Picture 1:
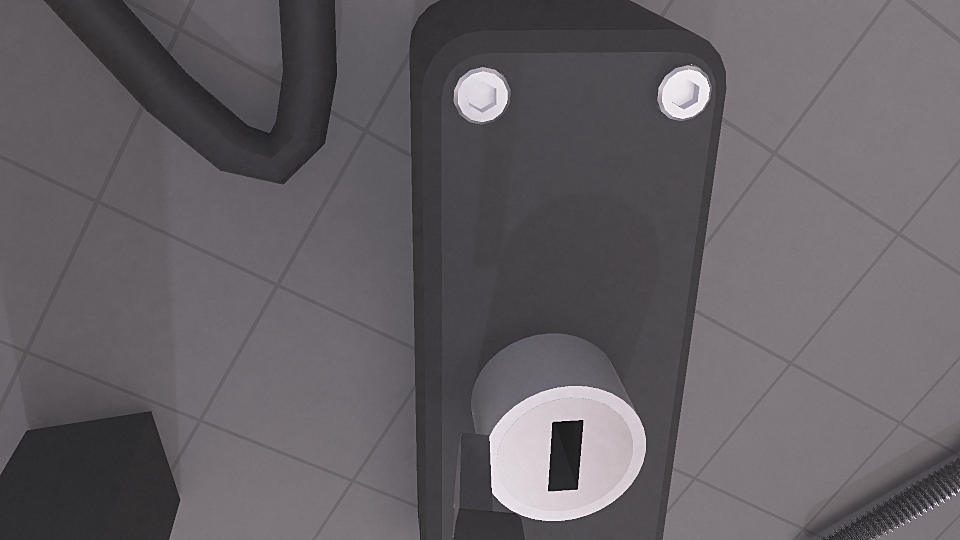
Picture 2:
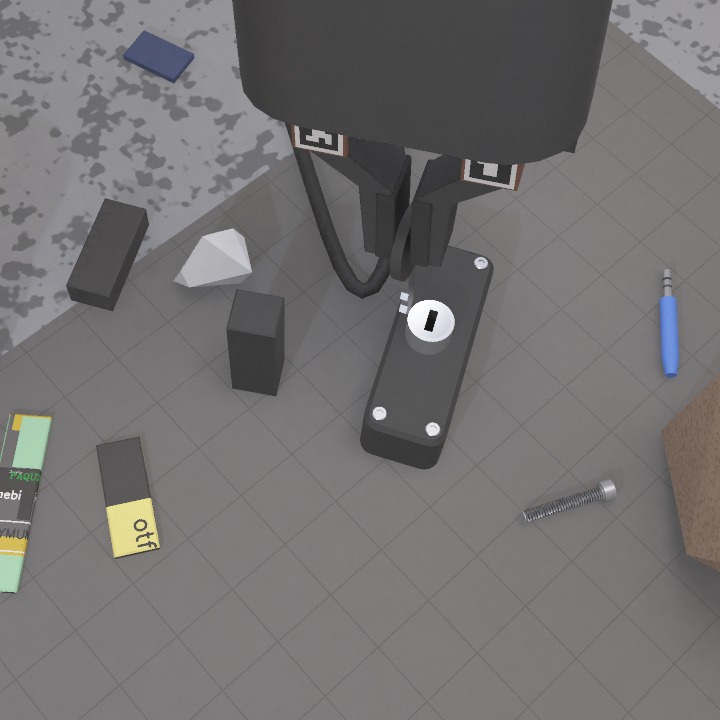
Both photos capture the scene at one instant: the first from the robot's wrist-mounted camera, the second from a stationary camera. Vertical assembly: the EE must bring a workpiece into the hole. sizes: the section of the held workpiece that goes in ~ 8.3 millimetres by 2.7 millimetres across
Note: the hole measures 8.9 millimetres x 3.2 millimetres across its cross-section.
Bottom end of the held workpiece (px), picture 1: (471, 458)
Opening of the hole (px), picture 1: (565, 456)
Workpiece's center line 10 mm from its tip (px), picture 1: (470, 511)
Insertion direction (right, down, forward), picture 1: [-0.12, -0.43, 0.90]
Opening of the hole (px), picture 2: (431, 320)
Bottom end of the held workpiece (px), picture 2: (405, 310)
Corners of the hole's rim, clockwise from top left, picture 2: (430, 309), (438, 311), (432, 332), (423, 329)
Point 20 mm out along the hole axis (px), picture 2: (438, 293)
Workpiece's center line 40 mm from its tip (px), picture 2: (409, 232)
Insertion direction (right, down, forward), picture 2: [-0.06, 0.44, 0.90]
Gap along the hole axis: 0.05 cm
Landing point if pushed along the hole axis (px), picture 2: (405, 310)
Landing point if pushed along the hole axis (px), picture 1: (470, 454)
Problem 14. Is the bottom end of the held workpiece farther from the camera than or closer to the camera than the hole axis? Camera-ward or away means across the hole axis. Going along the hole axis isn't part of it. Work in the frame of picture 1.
Closer
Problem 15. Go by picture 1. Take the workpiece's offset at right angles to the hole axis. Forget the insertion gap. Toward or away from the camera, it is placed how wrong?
Too much toward the camera
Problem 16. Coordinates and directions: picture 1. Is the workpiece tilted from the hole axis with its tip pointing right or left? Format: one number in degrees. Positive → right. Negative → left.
4
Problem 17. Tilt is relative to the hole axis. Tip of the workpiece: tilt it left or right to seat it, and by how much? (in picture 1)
Left by 4°
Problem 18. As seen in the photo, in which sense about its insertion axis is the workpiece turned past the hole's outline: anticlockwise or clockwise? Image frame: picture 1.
clockwise
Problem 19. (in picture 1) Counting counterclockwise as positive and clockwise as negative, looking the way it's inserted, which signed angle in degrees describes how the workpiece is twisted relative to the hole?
-6°
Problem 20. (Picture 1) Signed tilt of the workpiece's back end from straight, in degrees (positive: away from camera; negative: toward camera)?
-11°
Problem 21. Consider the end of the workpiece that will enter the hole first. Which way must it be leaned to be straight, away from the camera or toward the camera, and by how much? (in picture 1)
Toward the camera, 11°
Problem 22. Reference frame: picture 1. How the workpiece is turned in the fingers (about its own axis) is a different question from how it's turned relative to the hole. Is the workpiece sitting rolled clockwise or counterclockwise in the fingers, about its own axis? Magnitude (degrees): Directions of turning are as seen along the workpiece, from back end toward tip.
Clockwise, 6°
